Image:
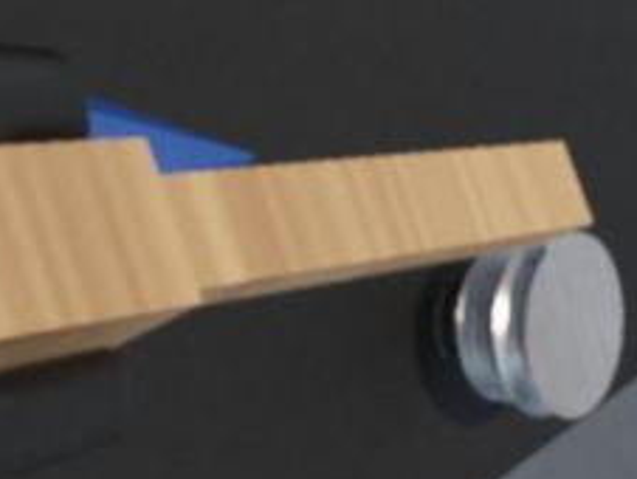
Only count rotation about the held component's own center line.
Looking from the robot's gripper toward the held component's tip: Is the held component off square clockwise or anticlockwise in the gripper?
anticlockwise
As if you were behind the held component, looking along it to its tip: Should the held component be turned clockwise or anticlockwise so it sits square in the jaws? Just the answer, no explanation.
clockwise
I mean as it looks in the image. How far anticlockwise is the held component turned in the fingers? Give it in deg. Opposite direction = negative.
15.2
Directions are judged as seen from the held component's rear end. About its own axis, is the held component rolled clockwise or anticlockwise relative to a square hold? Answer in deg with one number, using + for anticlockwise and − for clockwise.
15.2
